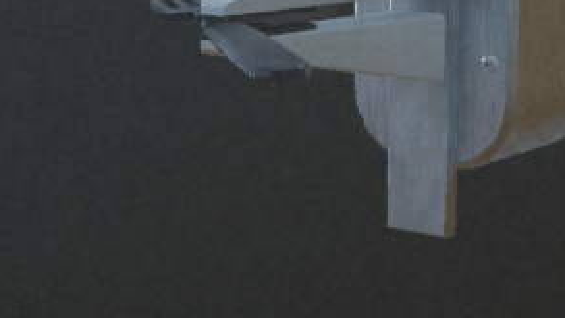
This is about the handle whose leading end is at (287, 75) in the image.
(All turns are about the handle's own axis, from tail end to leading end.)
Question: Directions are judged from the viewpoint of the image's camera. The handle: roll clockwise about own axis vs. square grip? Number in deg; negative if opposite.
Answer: -5
